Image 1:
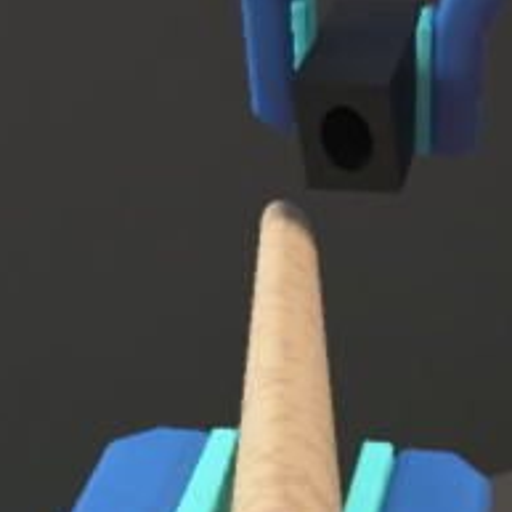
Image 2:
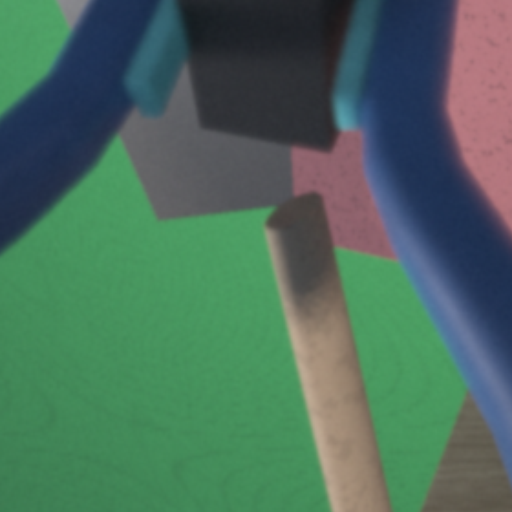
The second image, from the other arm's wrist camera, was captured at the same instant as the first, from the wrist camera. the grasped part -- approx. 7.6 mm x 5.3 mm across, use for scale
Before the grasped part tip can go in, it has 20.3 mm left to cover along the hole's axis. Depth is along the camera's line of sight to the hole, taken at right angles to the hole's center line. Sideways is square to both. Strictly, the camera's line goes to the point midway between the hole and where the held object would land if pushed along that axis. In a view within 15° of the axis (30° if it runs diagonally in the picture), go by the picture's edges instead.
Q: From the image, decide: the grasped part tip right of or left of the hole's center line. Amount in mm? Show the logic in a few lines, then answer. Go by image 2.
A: Tip at [294, 210], hole at [296, 84]
Gap along the axis ≈ 20.3 mm
Pushed straight in, it lands at [278, 74]
Its miss has a component of 17.1 px left
Scale that way ≈ 11.19 px/mm
Offset = 17.1 / 11.19 = 1.5 mm
Answer: Left, 1.5 mm
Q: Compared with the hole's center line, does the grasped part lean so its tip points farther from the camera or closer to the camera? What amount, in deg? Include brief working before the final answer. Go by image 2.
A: Tip at [294, 210]
30 mm back along its center line: [347, 440]
If it were straight, that would be at [310, 355]
The difference has a component of 104.7 px closer to the camera
At about 8.19 px/mm, that's 104.7 / 8.19 = 12.8 mm
Its rear end leans asin(12.8 / 30) = 25° that way, so its tip points farther from the camera
Answer: Farther, 25°
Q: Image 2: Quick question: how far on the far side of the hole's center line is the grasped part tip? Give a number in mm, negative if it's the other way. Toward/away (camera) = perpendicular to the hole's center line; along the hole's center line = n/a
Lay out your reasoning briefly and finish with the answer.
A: Image 2: tip at [294, 210], hole at [296, 84]
Image 1: tip at [288, 235], hole at [346, 139]
Let g be the gap along the axis, d the offset away from image 2's camera, and s the offset to the right in image 2
s ≈ -1.5 mm
In image 2 it looks 13.3 mm out along the axis: 0.71 g - 0.7 d - 0.01 s = 13.3
In image 1 it looks 12.0 mm out along the axis: 0.51 g + 0.86 d - 0.03 s = 12.0
Solving: g = 20.5 mm, d = 1.8 mm
Answer: 1.8
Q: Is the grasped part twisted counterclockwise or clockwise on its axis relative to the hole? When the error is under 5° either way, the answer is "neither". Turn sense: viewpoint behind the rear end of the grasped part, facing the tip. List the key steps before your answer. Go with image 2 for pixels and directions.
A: Across its tip, its midline runs from [270, 229] to [315, 191]
Matched to the hole, that would run from [278, 229] to [308, 191]
So it's rolled about 14° counterclockwise
Answer: Counterclockwise
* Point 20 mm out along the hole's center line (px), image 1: [307, 227]
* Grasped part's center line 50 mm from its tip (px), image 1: [289, 379]
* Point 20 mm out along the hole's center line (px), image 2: [309, 218]
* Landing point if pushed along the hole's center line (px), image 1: [330, 145]
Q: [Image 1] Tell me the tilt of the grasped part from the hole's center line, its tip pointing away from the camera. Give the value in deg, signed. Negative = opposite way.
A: 26
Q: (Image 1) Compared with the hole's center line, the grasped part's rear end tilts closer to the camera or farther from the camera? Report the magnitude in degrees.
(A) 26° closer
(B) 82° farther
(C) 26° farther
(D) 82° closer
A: A
